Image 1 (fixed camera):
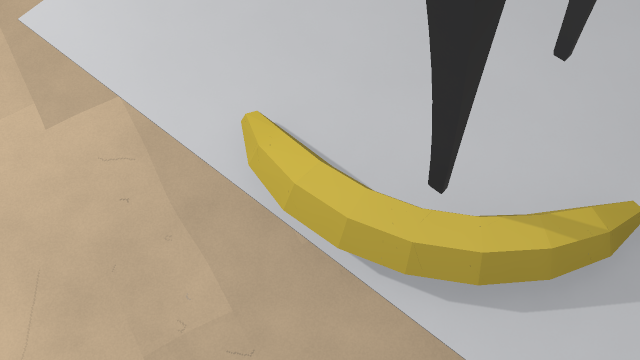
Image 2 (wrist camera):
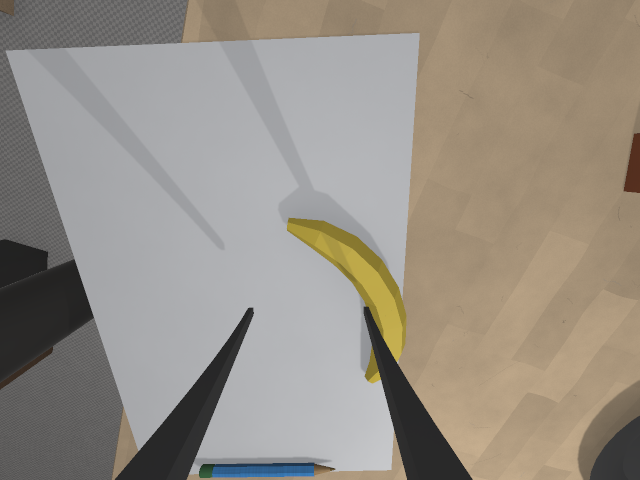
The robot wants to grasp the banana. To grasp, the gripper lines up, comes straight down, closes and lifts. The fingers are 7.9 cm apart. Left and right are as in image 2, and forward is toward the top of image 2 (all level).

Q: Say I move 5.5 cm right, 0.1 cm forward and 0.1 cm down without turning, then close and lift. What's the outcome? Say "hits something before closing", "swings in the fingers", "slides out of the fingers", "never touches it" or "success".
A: never touches it
